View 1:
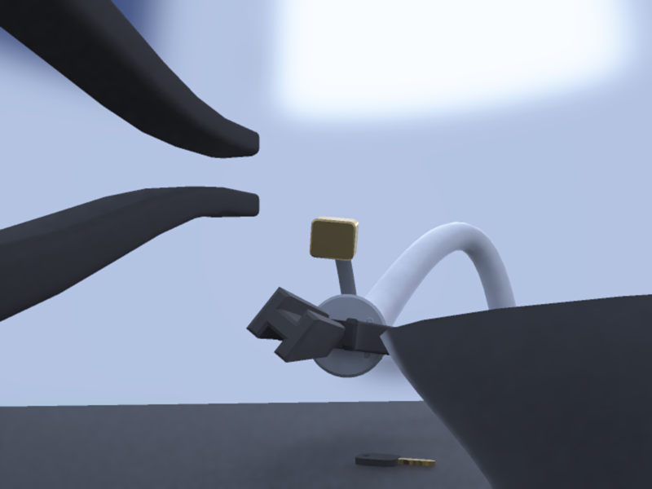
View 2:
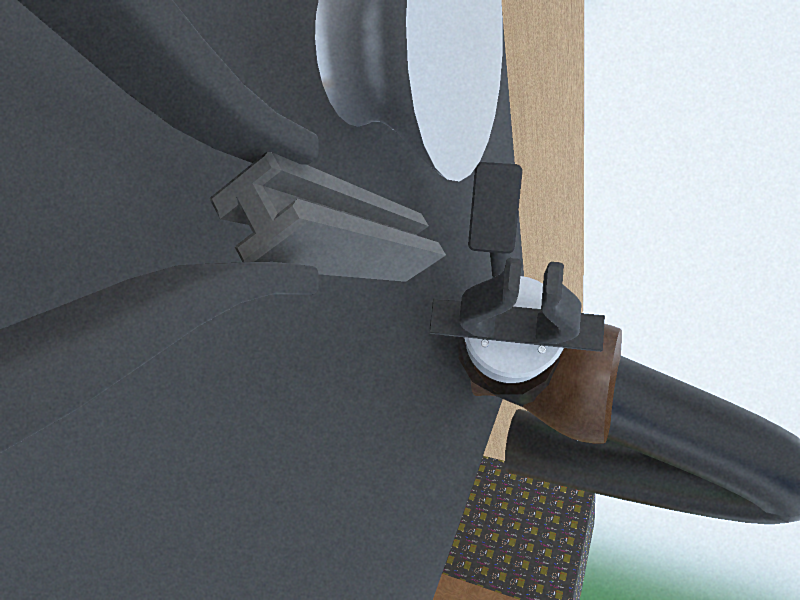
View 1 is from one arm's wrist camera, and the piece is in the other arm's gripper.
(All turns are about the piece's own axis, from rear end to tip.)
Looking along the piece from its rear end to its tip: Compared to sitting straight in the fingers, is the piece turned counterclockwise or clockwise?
Counterclockwise
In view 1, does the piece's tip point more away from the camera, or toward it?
Toward
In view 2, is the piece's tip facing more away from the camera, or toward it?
Away
